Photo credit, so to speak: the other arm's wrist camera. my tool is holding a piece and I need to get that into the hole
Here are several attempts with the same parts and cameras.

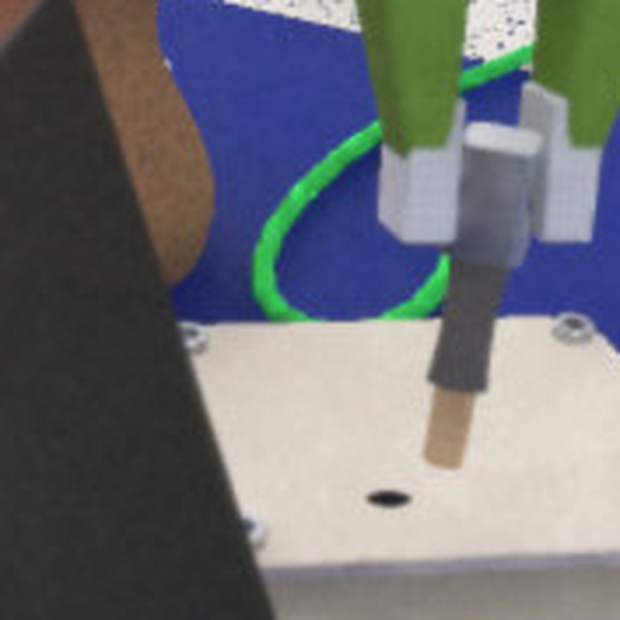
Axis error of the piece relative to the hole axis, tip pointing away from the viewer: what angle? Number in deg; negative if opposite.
0
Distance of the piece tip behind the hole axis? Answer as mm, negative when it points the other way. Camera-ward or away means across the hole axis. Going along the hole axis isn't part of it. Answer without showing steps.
+3
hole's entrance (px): (389, 498)
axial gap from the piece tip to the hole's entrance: 5 mm

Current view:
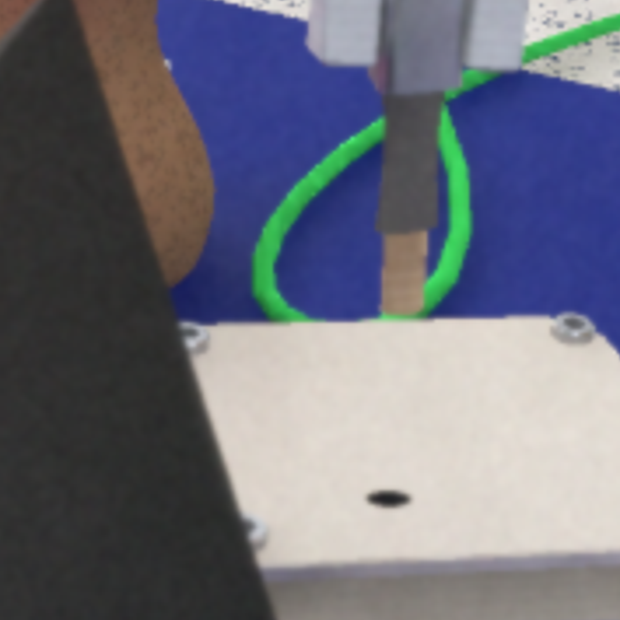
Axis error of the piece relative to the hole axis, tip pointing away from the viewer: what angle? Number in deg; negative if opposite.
+3
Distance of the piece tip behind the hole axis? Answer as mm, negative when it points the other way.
+7
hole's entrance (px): (389, 498)
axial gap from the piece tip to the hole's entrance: 24 mm

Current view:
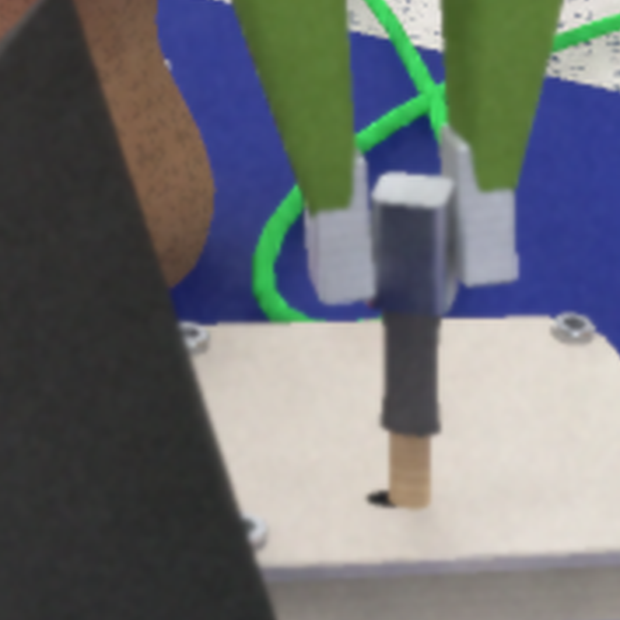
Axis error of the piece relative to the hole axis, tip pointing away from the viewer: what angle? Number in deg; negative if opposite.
+3
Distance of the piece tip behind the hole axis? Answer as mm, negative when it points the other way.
-1
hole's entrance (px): (389, 498)
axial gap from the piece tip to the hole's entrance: 1 mm

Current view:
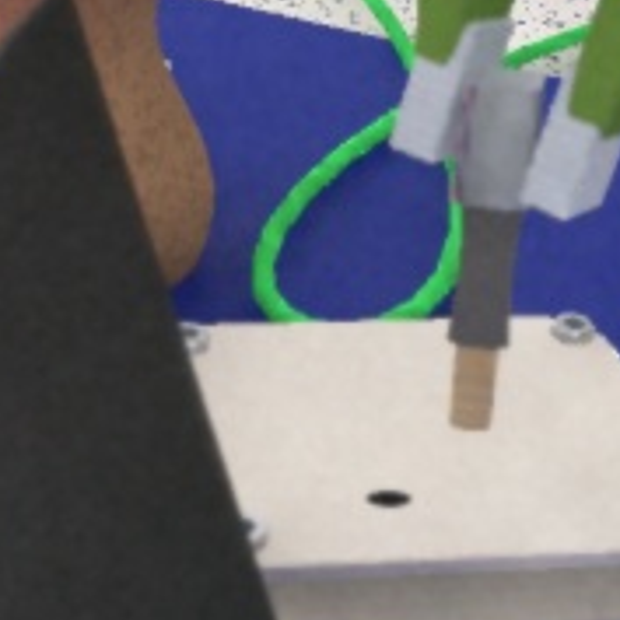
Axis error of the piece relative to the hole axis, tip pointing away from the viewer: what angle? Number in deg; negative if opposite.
-3
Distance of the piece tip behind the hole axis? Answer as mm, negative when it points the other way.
+2
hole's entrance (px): (389, 498)
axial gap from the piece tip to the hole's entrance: 11 mm
